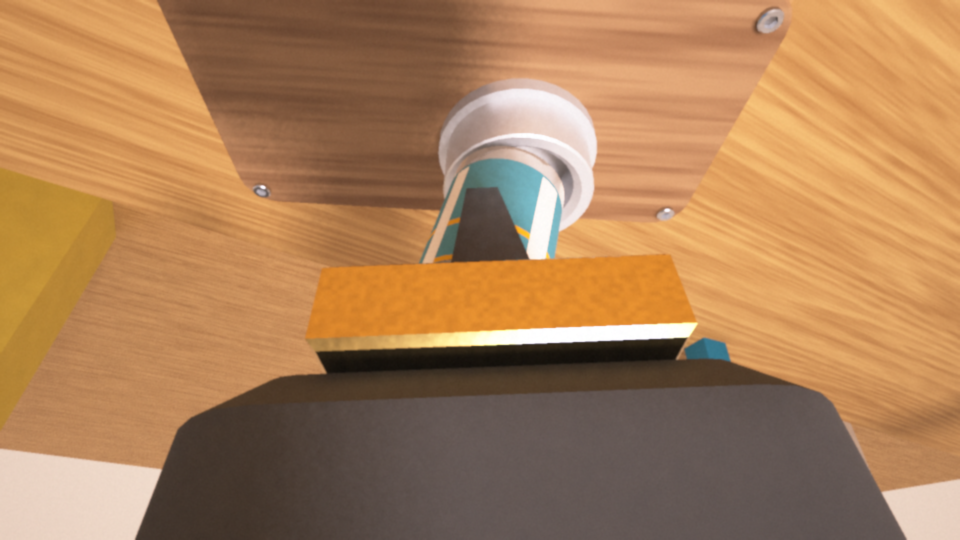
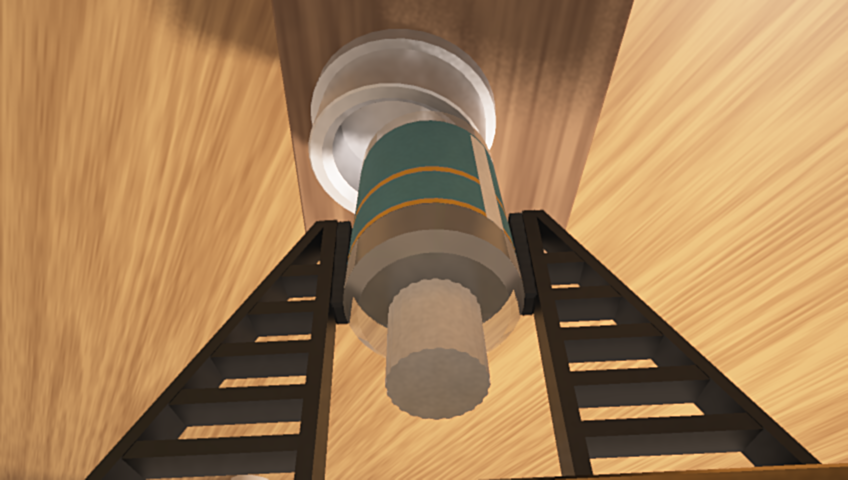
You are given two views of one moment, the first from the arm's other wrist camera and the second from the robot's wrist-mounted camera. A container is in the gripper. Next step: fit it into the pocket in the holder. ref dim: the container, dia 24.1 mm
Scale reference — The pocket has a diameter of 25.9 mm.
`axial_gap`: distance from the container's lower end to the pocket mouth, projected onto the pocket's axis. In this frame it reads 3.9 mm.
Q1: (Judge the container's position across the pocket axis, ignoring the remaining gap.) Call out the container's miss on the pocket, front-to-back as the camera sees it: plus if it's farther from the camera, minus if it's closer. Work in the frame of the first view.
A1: -6.4 mm

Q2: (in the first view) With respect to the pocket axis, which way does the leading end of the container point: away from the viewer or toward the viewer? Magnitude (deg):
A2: away, 6°

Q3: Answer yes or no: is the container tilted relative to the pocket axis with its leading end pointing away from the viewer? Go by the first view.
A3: yes
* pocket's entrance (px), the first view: [517, 195]
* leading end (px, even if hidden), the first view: [509, 187]
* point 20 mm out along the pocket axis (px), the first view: [519, 264]
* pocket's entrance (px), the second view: [396, 163]
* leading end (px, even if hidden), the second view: [427, 167]
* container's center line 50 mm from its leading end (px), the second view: [436, 364]
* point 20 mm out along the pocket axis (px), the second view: [385, 235]
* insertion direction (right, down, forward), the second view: [0.07, -0.71, 0.70]
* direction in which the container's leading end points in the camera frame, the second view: [-0.02, -0.57, 0.82]
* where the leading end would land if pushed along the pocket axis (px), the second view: [428, 154]
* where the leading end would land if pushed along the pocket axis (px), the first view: [509, 175]
